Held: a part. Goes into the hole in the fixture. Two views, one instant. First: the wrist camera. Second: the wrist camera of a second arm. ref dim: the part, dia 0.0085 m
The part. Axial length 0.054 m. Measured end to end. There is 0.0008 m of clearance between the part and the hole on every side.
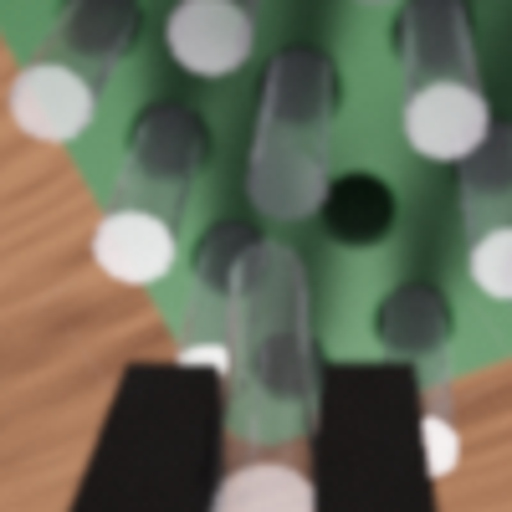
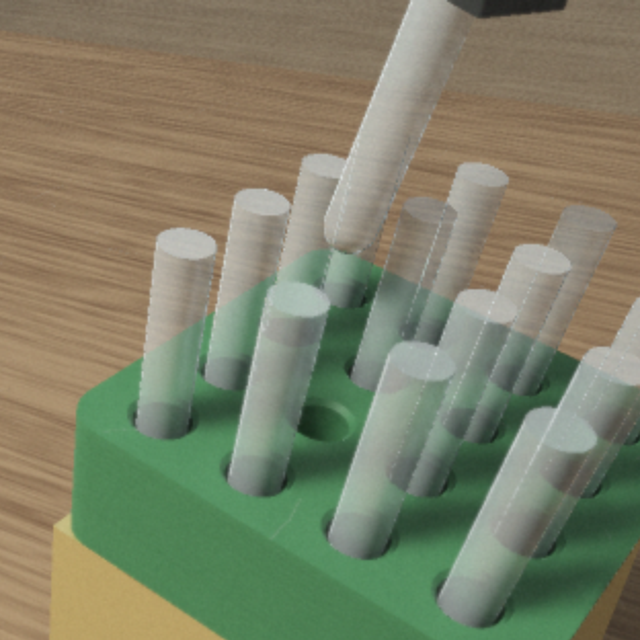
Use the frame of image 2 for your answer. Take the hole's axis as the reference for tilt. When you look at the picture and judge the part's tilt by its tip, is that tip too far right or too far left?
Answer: The tip is too far left.
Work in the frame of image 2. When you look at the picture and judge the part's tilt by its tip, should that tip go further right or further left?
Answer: The tip should go further right.
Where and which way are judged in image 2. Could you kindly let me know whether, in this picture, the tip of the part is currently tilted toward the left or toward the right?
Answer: The tip is tilted toward the left.
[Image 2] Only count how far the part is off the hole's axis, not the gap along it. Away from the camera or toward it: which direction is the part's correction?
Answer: Toward the camera.
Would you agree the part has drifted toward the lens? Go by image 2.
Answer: No
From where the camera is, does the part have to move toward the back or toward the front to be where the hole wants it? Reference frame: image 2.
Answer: front
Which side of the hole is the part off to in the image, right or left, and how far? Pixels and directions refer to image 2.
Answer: Left, 4.1 mm
